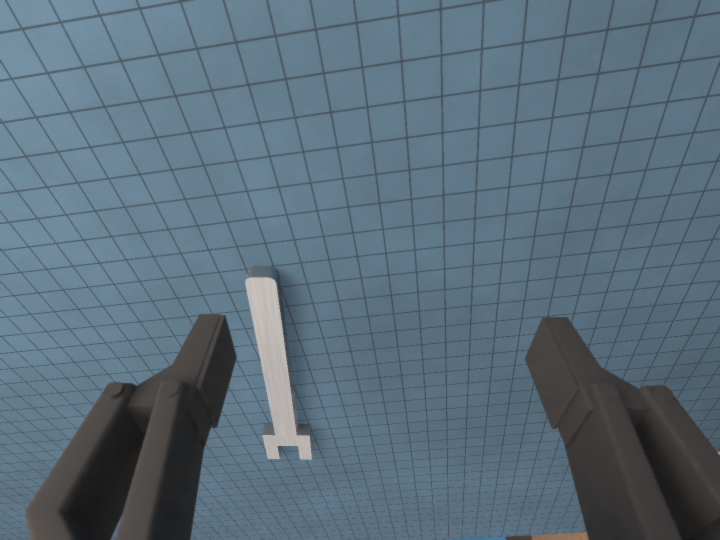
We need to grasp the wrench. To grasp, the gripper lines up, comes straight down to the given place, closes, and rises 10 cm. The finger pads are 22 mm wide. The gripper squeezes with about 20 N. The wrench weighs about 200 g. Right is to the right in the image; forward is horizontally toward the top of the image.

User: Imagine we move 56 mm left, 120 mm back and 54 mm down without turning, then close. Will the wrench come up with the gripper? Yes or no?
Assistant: Yes
